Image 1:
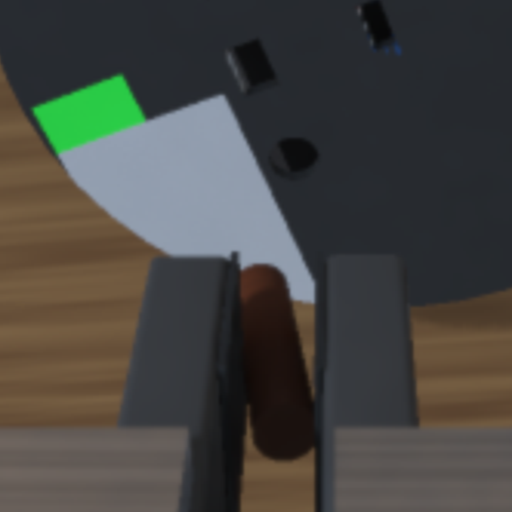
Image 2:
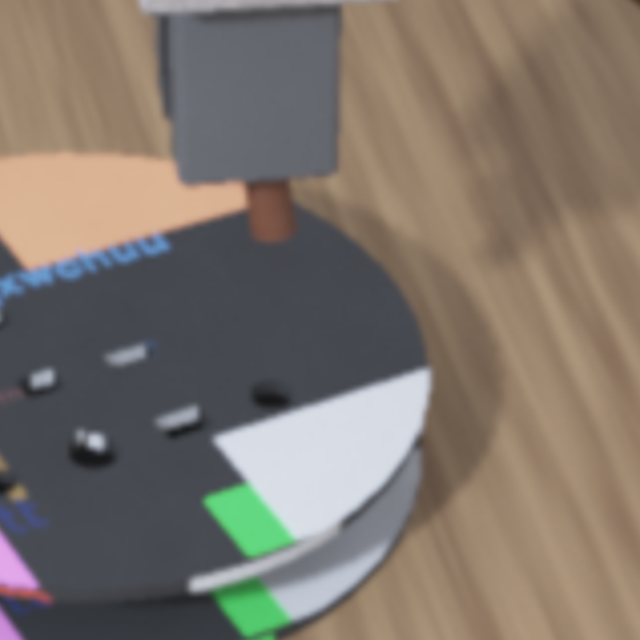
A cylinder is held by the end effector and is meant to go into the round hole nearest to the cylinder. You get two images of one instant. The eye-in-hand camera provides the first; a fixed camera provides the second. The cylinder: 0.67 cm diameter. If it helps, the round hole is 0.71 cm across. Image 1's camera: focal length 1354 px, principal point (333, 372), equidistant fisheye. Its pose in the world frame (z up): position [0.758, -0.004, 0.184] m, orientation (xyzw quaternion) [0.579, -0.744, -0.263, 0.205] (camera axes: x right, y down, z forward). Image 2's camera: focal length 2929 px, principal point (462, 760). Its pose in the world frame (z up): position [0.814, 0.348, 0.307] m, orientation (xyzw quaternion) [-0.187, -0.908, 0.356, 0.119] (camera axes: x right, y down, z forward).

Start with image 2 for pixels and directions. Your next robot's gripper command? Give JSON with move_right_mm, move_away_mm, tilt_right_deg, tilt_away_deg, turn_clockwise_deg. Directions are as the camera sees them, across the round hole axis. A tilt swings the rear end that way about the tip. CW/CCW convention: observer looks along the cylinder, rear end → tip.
{"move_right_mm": 0.8, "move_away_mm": 3.4, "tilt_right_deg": 11, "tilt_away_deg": -5, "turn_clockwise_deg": 0}

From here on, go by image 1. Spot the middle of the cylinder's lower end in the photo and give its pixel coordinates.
(260, 288)

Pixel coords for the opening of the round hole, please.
(294, 158)

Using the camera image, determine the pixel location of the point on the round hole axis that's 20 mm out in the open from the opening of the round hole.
(290, 236)

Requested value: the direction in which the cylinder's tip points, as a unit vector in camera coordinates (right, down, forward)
[-0.12, -0.48, 0.87]

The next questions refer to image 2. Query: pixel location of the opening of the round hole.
(272, 394)

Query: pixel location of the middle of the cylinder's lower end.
(274, 229)

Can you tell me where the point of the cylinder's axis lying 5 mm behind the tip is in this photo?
(269, 199)

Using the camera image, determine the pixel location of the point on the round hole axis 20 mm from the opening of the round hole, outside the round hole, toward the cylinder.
(276, 290)

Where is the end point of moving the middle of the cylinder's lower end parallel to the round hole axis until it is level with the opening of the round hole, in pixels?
(266, 408)

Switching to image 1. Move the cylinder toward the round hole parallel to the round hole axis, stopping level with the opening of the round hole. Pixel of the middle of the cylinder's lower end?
(270, 150)

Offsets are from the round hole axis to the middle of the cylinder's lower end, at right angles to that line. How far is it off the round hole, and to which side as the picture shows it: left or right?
3.3 mm to the left

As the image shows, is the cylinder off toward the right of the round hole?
No
